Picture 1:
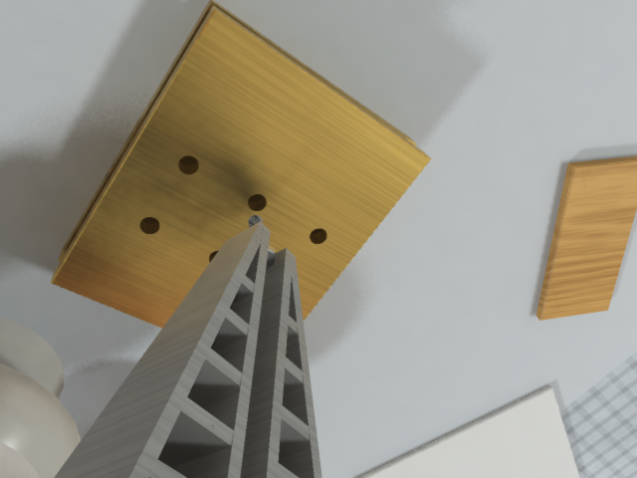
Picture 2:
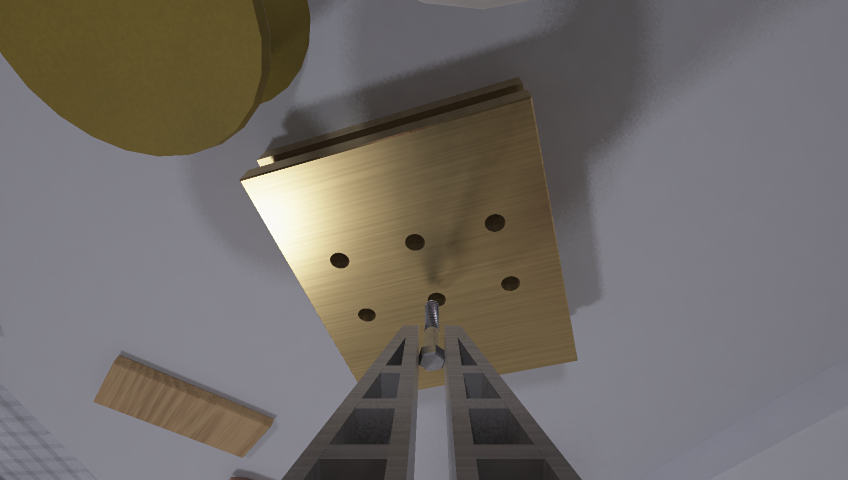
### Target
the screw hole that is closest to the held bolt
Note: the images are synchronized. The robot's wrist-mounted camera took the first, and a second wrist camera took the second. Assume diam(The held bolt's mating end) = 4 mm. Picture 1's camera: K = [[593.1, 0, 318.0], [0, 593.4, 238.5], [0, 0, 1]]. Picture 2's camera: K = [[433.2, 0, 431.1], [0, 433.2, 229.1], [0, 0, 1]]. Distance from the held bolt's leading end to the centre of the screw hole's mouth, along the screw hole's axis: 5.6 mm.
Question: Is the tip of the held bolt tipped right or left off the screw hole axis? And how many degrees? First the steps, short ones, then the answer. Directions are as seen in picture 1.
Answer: Tip at (255, 220)
10 mm back along its center line: (258, 237)
If it were straight, that would be at (259, 237)
The difference has a component of 0.9 px left
At about 3.71 px/mm, that's 0.9 / 3.71 = 0.2 mm
Its back end leans asin(0.2 / 10) = 1° that way, so its tip points right
Answer: Right, 1°

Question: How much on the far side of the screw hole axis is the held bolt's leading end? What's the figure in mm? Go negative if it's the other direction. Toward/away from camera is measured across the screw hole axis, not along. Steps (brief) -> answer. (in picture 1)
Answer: Picture 1: tip at (255, 220), screw hole at (257, 202)
Picture 2: tip at (431, 305), screw hole at (436, 299)
Let g be the gap along the axis, d the offset away from picture 1's camera, and s the offset to the right in picture 1
s ≈ -1.9 mm
In picture 1 it looks 4.7 mm out along the axis: 0.44 g + 0.9 d + 0.01 s = 4.7
In picture 2 it looks 1.5 mm out along the axis: 0.66 g - 0.35 d + 0.67 s = 1.5
Solving: g = 5.5 mm, d = 2.5 mm
Answer: 2.5
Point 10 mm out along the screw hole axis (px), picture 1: (261, 218)
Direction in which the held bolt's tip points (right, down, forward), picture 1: [-0.18, -0.48, 0.86]
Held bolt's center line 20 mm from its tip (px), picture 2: (432, 358)
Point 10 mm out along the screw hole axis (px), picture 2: (436, 323)
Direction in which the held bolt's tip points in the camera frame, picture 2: [0.00, -0.51, 0.86]
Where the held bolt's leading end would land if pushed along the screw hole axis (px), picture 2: (432, 292)
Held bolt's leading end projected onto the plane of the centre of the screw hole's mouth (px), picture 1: (252, 211)
